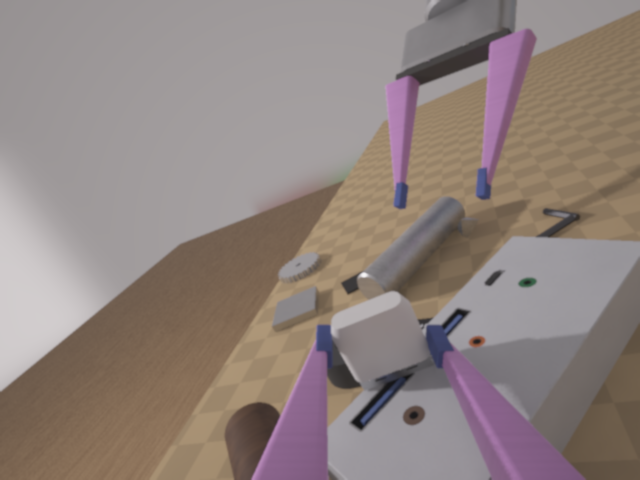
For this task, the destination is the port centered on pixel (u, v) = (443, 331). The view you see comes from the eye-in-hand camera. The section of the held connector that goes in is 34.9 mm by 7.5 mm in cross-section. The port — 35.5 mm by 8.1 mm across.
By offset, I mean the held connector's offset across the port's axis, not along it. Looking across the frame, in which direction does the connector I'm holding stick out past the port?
To the left.

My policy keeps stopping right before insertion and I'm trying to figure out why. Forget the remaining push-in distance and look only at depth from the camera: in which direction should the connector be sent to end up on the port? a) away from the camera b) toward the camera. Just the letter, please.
a

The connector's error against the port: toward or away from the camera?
Toward

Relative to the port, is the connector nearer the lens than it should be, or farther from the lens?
Nearer

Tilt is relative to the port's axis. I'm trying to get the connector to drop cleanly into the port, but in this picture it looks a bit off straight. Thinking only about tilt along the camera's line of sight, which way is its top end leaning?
Toward the camera

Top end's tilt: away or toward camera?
toward

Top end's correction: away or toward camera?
away

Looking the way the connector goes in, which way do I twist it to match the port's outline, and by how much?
Counterclockwise, 36.7°

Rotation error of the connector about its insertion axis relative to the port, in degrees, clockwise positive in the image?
+36.7

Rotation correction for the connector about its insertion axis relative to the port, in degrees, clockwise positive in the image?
-36.7
